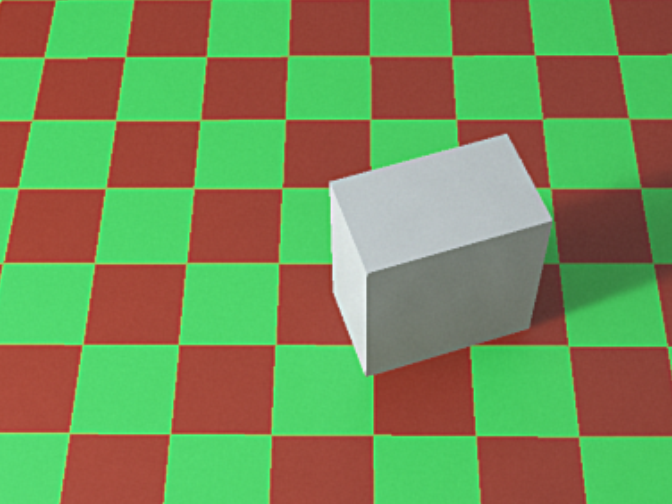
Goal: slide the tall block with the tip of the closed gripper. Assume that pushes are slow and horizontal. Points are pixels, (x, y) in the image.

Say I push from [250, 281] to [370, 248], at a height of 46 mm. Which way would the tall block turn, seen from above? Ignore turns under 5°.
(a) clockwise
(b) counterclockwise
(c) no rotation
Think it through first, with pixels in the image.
In the image, it goes mostly right.
The center of mass is at [434, 258]. Projected to the push's height, it's at [436, 231].
The push's line passes through the center of mass.
Pushing right, through the center of mass, slides it with almost no turn.
Answer: c
